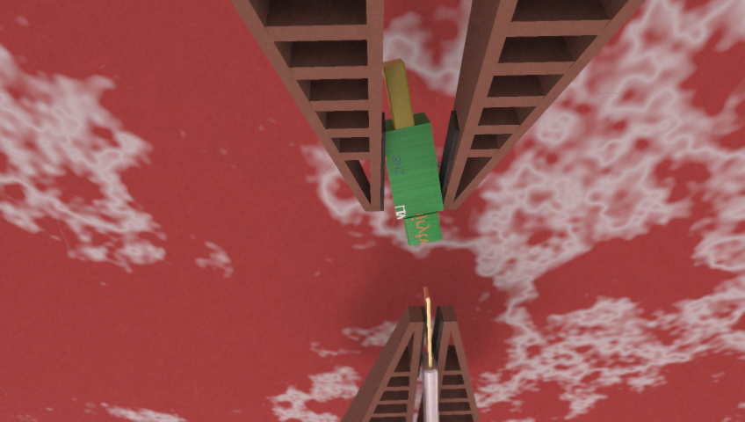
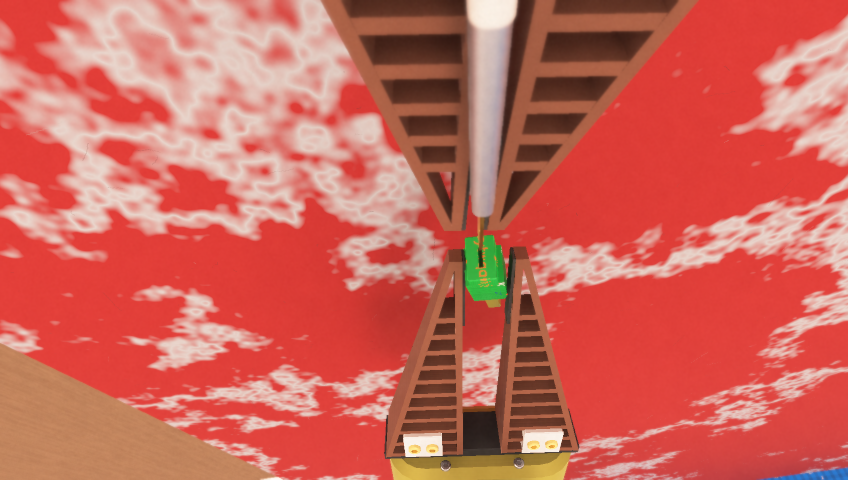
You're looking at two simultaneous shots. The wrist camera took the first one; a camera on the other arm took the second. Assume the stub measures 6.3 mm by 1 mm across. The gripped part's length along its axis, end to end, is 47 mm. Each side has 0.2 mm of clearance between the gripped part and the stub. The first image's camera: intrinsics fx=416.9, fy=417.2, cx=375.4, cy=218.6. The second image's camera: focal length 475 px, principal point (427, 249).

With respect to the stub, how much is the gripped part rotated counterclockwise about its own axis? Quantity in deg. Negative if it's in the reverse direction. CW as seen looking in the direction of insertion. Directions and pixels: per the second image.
0.0
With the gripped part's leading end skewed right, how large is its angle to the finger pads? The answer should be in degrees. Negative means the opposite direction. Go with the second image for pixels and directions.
-10.7
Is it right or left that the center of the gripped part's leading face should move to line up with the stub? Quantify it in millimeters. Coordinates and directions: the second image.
0 mm
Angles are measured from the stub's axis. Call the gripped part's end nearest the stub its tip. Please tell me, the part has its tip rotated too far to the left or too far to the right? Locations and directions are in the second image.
Too far to the left.
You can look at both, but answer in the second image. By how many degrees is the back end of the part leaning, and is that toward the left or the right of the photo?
7.1°, toward the right.
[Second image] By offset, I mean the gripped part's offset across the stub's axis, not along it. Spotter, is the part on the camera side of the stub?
No
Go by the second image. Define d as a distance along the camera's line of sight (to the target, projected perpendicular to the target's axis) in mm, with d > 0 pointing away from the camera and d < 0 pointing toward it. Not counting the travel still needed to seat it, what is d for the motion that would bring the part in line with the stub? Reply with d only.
-1
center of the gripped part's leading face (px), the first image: (422, 231)
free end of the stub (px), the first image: (426, 291)
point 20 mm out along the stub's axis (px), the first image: (424, 234)
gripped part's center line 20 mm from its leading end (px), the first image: (411, 167)
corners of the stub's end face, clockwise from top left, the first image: (423, 286), (426, 286), (429, 297), (426, 298)
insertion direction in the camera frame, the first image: [0.08, 0.90, 0.42]
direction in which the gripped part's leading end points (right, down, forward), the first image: [0.20, 0.88, 0.42]
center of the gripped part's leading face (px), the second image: (480, 257)
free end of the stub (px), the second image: (479, 239)
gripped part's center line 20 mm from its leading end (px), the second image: (486, 274)
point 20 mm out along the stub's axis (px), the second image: (479, 260)
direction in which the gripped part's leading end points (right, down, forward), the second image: [-0.21, -0.31, -0.93]
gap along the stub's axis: 20 mm
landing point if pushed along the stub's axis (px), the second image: (481, 235)
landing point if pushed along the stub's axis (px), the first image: (424, 289)
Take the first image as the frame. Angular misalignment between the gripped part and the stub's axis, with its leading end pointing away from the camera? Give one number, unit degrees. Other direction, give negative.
+1.1
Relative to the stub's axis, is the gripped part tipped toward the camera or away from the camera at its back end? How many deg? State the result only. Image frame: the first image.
toward, 1.1°
